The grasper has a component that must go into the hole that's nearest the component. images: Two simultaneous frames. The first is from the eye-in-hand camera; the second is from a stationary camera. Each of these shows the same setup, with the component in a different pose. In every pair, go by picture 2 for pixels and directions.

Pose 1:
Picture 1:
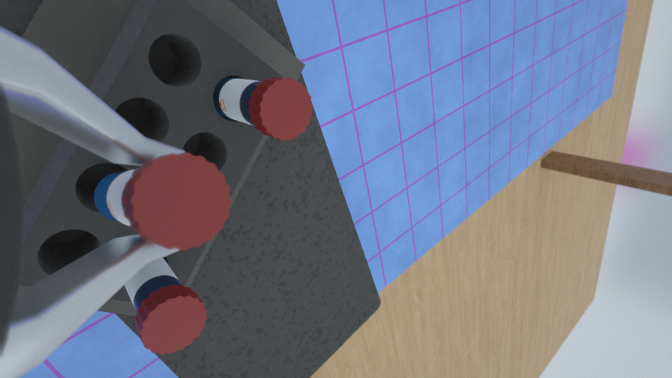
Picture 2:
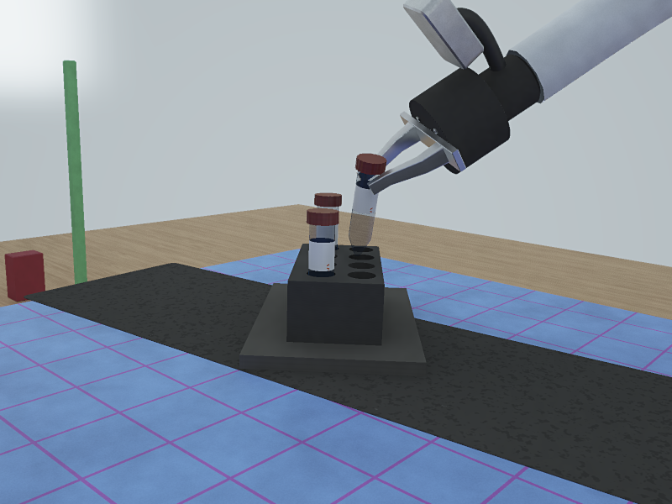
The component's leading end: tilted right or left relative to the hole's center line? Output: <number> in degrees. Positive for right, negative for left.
-6
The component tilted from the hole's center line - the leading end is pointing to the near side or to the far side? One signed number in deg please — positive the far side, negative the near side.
15
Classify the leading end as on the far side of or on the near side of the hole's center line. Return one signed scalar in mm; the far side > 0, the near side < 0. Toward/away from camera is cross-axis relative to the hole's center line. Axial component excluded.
2.0
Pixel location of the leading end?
(357, 255)
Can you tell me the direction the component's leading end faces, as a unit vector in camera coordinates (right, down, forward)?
[-0.12, 0.88, 0.46]
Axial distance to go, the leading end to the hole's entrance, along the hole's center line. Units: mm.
1.3 mm

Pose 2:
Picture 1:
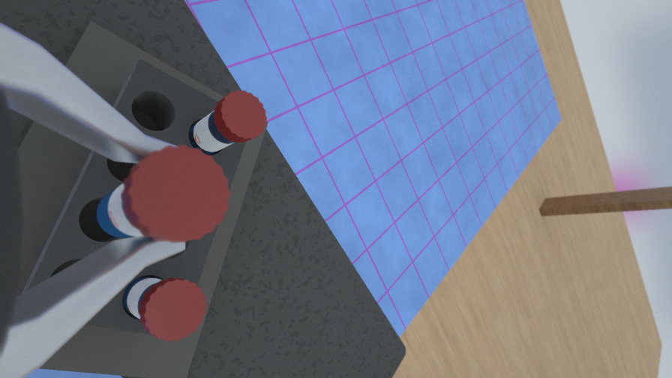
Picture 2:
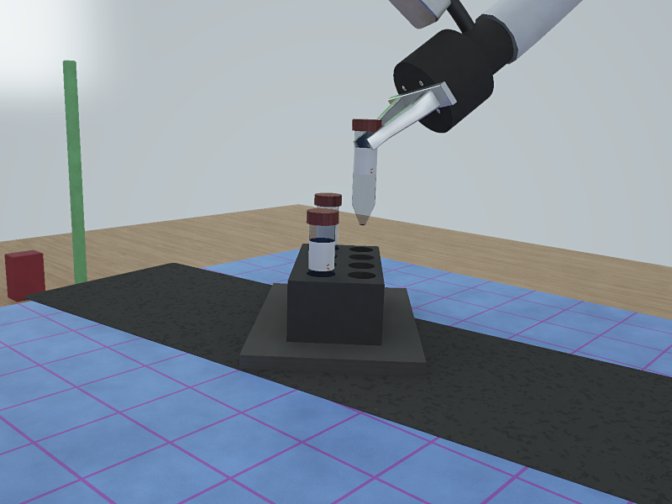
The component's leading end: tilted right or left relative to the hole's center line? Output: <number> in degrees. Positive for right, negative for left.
0
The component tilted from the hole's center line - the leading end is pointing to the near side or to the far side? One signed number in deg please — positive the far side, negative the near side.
0
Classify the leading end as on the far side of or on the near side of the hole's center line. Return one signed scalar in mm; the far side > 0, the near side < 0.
0.2
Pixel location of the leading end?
(362, 224)
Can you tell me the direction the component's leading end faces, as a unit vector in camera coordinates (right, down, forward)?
[-0.03, 0.98, 0.22]
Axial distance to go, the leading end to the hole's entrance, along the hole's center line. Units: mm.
30.4 mm

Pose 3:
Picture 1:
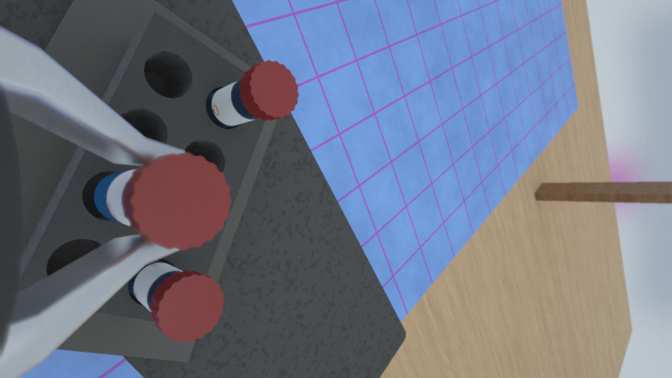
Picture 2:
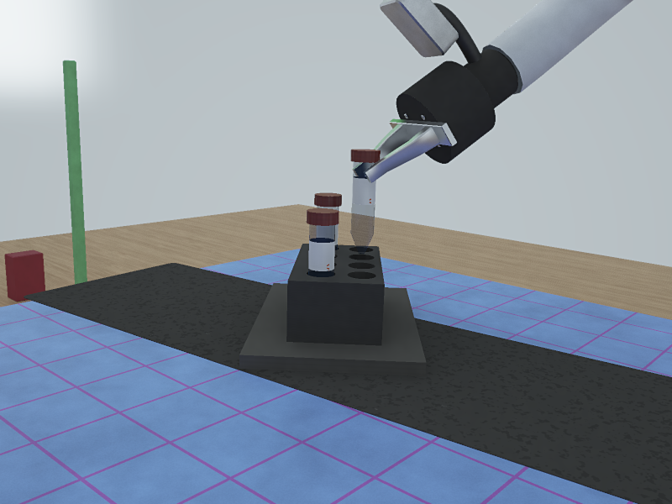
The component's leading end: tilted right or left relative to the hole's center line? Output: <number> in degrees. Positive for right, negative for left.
0
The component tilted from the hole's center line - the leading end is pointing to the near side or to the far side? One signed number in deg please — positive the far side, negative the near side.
0
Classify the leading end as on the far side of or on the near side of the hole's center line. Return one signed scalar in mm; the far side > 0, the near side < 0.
0.0
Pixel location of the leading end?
(361, 253)
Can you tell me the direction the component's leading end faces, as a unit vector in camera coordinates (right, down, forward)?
[-0.03, 0.98, 0.22]
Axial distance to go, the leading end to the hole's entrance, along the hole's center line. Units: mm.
3.4 mm

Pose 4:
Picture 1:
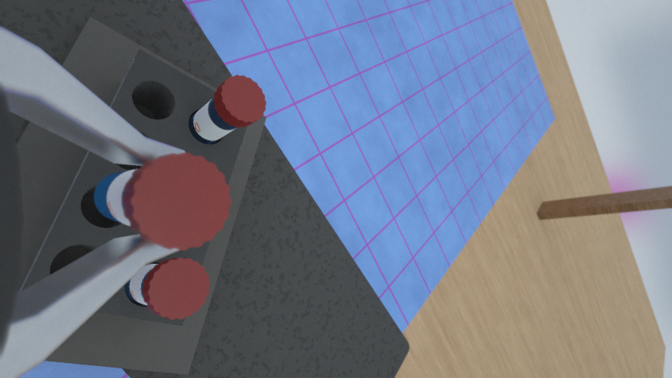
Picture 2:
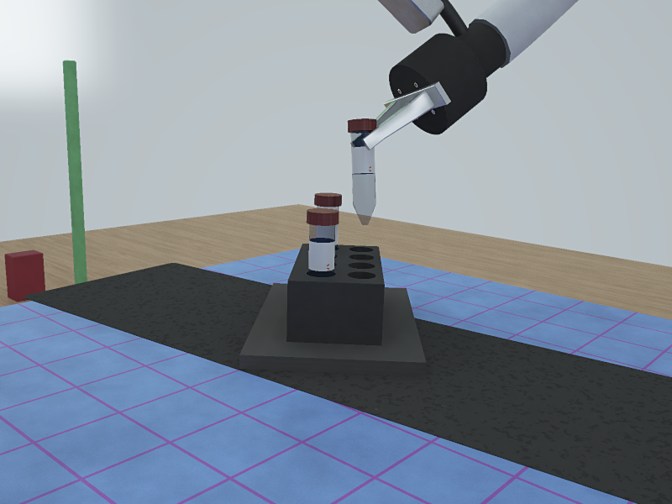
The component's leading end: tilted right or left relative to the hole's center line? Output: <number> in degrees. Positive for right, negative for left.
4
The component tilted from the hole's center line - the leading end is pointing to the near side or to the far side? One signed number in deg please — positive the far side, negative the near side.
-8
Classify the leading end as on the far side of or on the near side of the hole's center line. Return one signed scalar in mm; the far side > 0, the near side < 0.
0.3
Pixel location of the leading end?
(365, 225)
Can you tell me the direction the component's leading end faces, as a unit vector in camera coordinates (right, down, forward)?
[0.03, 1.00, 0.07]
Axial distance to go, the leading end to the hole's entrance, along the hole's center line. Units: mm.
30.1 mm
